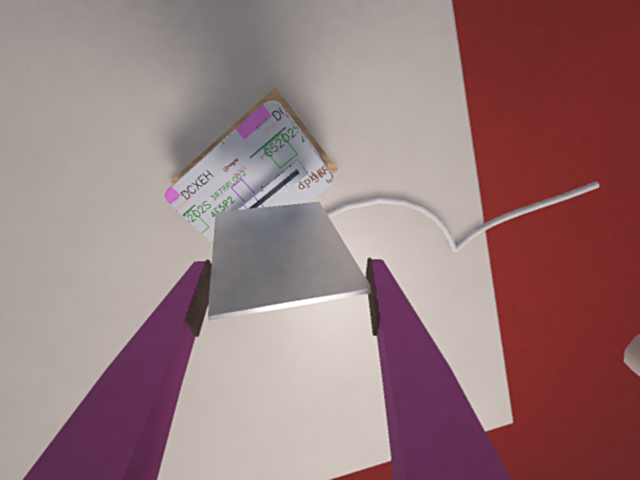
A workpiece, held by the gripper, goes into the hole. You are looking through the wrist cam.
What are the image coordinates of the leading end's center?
(269, 208)
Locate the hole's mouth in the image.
(261, 200)
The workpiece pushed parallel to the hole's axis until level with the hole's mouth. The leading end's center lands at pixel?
(271, 198)
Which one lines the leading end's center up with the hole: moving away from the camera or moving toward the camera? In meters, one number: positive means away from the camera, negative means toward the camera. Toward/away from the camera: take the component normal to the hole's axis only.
0.004
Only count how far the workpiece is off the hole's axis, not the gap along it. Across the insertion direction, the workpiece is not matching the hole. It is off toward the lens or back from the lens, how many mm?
Toward the lens, 4 mm.
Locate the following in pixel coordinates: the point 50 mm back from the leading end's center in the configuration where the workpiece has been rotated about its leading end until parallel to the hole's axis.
(262, 242)
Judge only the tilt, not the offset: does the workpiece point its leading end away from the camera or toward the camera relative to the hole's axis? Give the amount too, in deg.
toward, 3°
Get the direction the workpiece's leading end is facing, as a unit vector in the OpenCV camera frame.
[-0.24, -0.50, 0.83]
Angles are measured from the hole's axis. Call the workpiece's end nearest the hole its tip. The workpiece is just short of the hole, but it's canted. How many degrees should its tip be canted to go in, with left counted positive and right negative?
-11°
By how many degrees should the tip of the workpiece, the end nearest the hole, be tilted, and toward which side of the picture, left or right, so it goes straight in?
11° to the right
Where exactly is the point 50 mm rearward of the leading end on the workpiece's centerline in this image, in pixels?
(280, 251)
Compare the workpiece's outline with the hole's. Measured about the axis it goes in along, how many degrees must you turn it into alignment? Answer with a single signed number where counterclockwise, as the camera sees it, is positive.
+37 degrees
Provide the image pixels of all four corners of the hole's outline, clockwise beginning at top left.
(225, 227), (296, 169), (299, 173), (228, 230)
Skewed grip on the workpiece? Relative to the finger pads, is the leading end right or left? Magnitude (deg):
left, 15°
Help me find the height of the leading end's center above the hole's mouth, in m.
0.022 m
